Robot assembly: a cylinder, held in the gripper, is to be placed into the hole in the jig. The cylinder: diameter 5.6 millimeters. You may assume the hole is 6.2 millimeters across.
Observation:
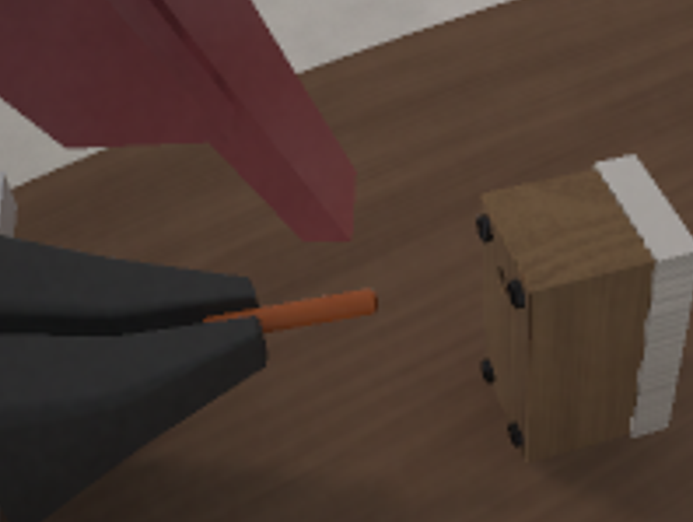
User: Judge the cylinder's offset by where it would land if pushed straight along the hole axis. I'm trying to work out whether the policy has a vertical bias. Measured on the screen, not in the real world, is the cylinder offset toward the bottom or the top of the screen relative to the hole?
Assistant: Top
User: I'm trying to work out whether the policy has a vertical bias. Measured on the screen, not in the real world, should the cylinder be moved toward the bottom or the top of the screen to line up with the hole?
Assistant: Bottom
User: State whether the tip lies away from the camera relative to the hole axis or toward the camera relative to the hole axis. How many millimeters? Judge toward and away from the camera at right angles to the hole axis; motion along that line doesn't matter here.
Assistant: Hard to tell from this view: probably between 9.0 mm toward and 6.0 mm away. A closer look or another angle would help.
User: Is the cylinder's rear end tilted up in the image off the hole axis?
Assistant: yes
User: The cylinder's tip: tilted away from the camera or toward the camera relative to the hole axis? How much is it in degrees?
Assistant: Hard to tell from this view: somewhere between 9 deg toward and 22 deg away. I'd look again from closer, or from another side.
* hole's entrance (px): (501, 279)
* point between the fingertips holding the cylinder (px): (260, 320)
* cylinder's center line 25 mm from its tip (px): (263, 320)
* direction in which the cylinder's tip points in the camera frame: [0.94, -0.17, 0.30]
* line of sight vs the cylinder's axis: 84 deg
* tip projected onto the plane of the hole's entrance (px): (497, 270)
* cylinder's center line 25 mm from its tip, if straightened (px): (265, 328)
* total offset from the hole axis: 2.9 mm
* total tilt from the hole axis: 4 deg
